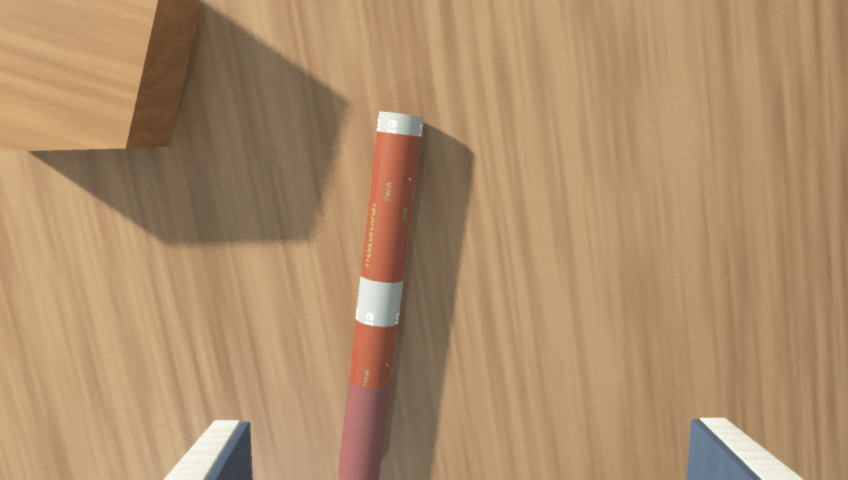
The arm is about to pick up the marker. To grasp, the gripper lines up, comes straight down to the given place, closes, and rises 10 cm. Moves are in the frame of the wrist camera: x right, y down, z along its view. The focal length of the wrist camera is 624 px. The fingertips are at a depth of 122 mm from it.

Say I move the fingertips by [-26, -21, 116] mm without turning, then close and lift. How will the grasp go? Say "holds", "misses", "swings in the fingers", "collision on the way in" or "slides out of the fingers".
holds

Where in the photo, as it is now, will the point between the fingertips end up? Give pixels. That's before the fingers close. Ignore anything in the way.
[380, 302]

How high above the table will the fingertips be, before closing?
3 mm

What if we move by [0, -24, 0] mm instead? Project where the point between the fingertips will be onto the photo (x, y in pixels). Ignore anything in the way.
[470, 348]
